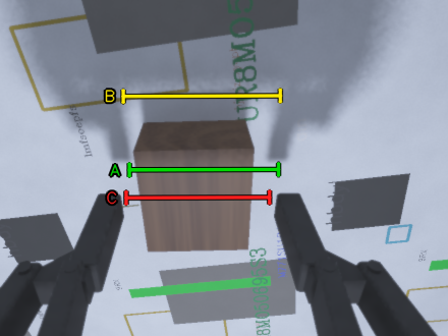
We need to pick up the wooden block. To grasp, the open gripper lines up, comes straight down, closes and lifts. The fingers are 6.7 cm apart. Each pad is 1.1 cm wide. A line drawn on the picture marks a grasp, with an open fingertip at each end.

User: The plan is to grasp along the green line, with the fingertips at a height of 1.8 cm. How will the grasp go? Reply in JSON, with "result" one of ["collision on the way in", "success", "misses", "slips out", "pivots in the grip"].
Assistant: {"result": "success"}
